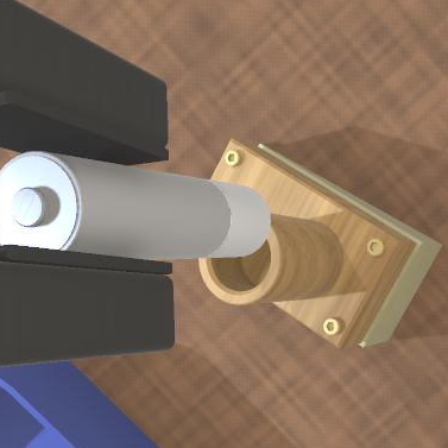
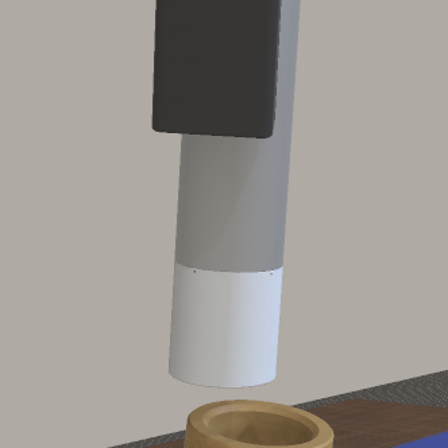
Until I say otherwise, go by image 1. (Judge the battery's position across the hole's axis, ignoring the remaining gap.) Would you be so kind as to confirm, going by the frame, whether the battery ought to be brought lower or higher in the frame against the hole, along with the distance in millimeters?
Lower, 9.5 mm
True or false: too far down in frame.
False
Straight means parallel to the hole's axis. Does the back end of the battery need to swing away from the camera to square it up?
Yes
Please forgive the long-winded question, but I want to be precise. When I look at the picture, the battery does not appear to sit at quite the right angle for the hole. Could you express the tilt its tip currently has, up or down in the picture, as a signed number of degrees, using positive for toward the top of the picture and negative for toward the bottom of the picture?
+2°
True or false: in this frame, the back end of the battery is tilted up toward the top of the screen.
False
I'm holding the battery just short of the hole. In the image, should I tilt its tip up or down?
Down
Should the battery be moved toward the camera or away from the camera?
away from the camera
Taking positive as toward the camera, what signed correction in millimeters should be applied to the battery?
-6.3 mm
